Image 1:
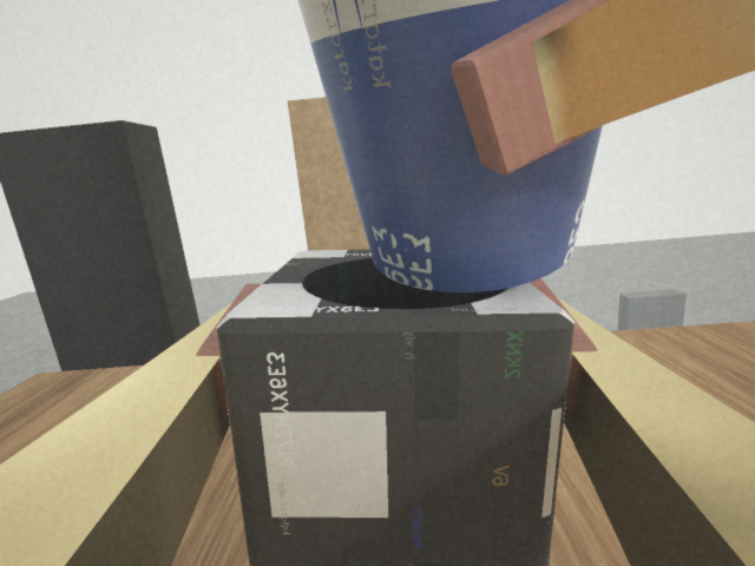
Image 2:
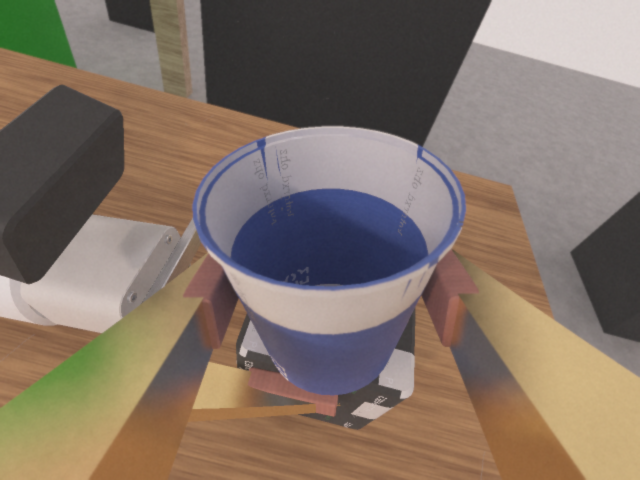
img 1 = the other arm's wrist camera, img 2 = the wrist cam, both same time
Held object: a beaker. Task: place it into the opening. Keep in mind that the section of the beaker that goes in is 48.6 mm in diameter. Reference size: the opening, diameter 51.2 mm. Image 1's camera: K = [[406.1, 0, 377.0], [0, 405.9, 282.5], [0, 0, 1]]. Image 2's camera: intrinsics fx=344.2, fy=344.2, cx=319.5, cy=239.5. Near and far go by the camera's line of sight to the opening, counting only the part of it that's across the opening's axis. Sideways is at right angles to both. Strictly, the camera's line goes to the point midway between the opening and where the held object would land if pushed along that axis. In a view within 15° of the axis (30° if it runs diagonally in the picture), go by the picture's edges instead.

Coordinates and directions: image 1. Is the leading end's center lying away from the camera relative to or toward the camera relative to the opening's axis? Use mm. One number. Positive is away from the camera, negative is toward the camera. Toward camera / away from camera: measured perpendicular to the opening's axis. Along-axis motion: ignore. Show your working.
Image 1: leading end at x=467, y=243, opening at x=404, y=276
Image 2: leading end at x=330, y=332, opening at x=326, y=303
Let g be the gap along the axis, d the offset away from image 1's camera, and s the offset to the right in image 1
s ≈ 15.6 mm
In image 1 it looks 8.1 mm out along the axis: 0.97 g + 0.25 d - 0.02 s = 8.1
In image 2 it looks 5.5 mm across the axis (right is positive): 1.0 d + 0.05 s = 5.5
Solving: g = 7.5 mm, d = 4.7 mm
Final answer: 4.7
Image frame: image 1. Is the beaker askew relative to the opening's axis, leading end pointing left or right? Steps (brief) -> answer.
Leading end at x=467, y=243
30 mm back along its center line: x=462, y=117
If it were straight, that would be at x=471, y=116
The difference has a component of 11.0 px left
At about 4.53 px/mm, that's 11.0 / 4.53 = 2.4 mm
Its tail end leans asin(2.4 / 30) = 5° that way, so its leading end points right
Final answer: Right
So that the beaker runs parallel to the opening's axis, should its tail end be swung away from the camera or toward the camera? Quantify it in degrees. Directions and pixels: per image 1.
14 deg away
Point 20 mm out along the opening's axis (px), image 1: x=404, y=195
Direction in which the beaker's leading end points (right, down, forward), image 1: [0.14, 0.87, 0.47]
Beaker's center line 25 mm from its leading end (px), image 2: x=329, y=292
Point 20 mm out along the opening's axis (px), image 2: x=336, y=279
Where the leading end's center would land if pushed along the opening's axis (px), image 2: x=326, y=339
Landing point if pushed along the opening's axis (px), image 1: x=466, y=272
